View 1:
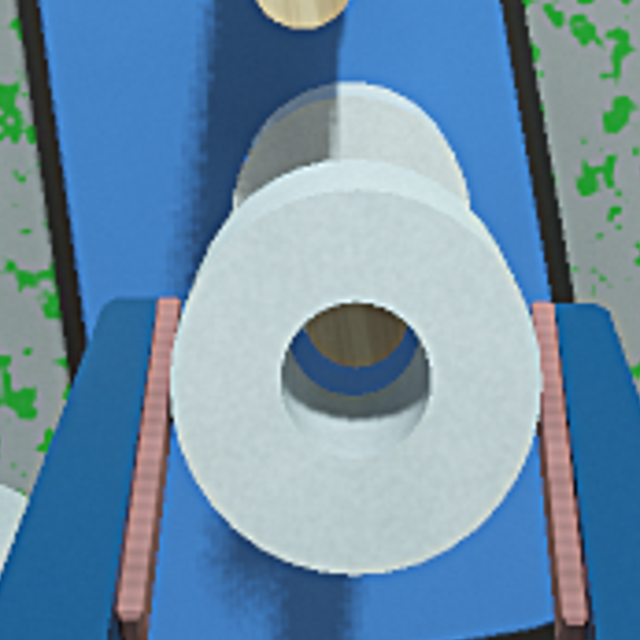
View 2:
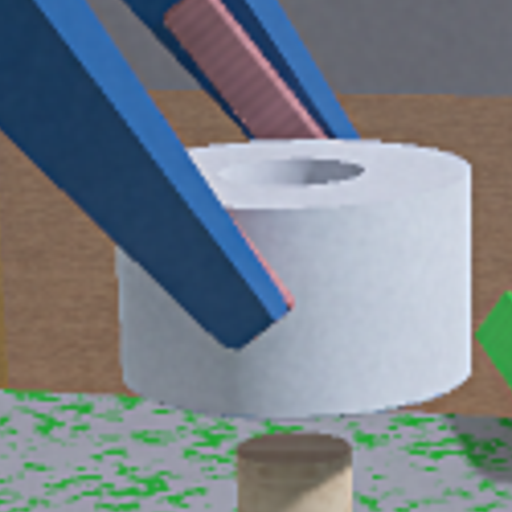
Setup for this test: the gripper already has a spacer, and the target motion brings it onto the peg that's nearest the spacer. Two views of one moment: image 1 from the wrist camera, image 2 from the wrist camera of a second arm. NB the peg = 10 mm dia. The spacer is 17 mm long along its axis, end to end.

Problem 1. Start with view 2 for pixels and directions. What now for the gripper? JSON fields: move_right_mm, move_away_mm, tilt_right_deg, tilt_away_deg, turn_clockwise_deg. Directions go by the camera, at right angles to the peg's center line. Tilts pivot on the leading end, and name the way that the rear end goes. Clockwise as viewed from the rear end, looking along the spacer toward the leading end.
{"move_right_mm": -0.4, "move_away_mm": -0.2, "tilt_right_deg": 0, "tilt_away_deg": 0, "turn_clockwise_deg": 0}
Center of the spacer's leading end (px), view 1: (353, 326)
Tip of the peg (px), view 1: (356, 312)
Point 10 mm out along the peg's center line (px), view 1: (357, 339)
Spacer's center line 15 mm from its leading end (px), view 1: (355, 372)
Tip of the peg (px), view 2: (293, 448)
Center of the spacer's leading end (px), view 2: (296, 372)
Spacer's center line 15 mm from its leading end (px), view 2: (292, 198)
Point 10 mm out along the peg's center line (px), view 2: (290, 335)
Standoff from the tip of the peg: 7 mm
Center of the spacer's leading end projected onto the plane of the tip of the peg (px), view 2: (298, 447)
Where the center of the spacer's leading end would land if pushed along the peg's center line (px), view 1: (352, 308)
